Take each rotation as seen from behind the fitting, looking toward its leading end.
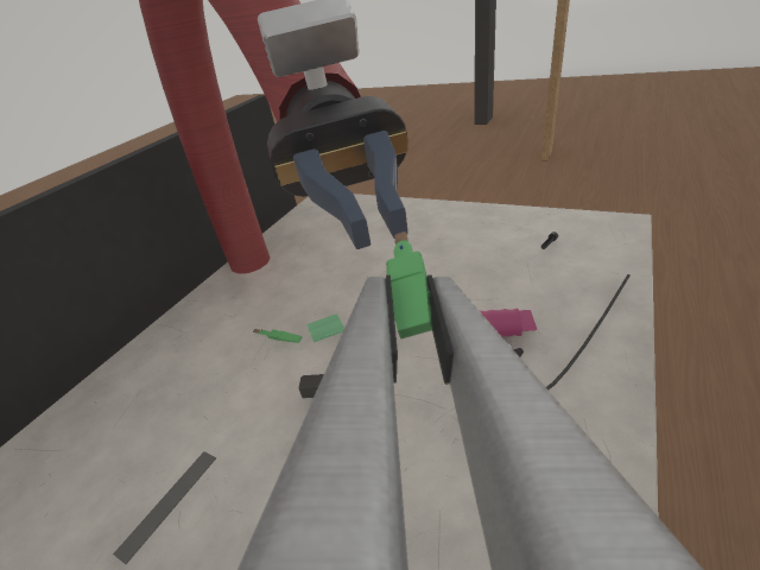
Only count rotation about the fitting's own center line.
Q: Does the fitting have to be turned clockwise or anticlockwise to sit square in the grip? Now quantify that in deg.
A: clockwise, 20°
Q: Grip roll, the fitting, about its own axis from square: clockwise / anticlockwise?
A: anticlockwise
